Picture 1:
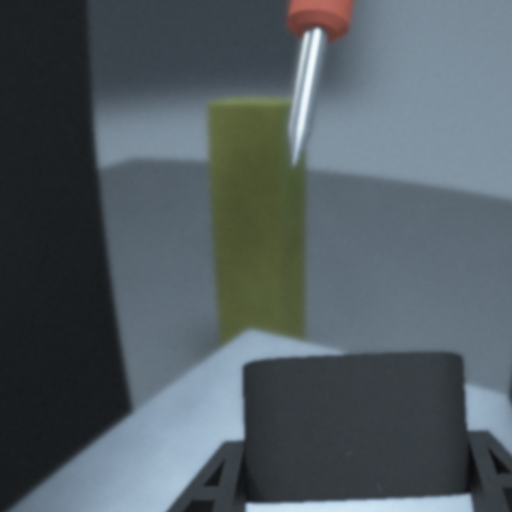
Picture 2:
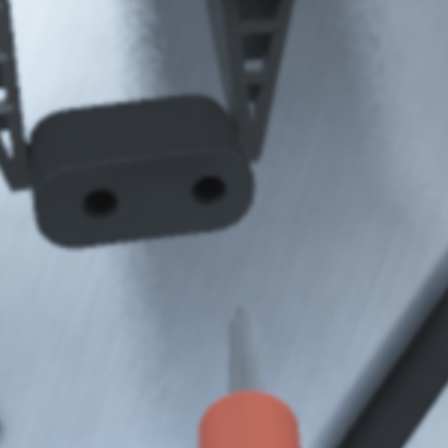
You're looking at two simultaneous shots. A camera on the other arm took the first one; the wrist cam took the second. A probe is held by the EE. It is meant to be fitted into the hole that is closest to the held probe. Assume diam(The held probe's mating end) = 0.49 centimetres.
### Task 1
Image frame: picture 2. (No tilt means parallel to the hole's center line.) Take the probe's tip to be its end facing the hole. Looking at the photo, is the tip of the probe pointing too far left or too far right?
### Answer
It's pointing too far right.
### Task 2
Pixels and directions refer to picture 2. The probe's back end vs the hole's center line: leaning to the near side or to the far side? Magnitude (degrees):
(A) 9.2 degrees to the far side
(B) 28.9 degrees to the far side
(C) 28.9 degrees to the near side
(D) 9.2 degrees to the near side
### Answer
D
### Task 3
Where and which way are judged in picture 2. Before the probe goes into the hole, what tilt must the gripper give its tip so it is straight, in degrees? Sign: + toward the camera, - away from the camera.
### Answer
+9.2°
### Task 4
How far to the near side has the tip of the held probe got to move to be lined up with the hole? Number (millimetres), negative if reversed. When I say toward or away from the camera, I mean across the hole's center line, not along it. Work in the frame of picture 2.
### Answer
-2.1
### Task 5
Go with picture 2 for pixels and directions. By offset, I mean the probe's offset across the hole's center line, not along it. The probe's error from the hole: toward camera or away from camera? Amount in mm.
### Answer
Toward camera, 2.1 mm.
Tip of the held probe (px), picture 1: (293, 166)
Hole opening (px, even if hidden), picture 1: (288, 364)
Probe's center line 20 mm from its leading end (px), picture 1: (308, 76)
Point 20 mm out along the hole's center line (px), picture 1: (286, 258)
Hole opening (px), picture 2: (208, 190)
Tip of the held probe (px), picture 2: (241, 306)
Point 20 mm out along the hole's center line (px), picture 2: (230, 249)
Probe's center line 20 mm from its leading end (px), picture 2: (245, 377)
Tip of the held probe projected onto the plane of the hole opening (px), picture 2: (198, 184)
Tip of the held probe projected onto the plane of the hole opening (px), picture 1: (298, 362)
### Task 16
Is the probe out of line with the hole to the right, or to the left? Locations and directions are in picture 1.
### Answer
right
